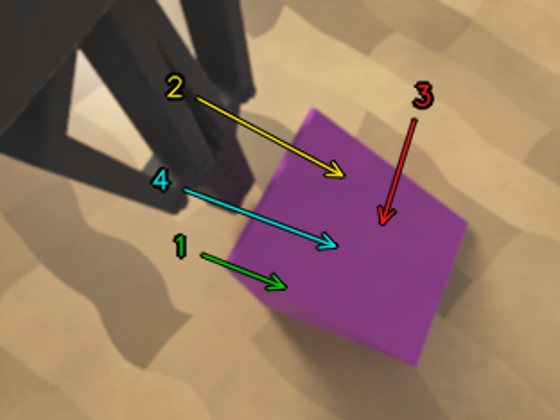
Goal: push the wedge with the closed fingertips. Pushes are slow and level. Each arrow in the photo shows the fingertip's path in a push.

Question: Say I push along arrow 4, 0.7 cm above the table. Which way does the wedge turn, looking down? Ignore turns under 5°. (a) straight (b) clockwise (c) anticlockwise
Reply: a

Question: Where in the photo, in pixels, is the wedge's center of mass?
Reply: (343, 241)
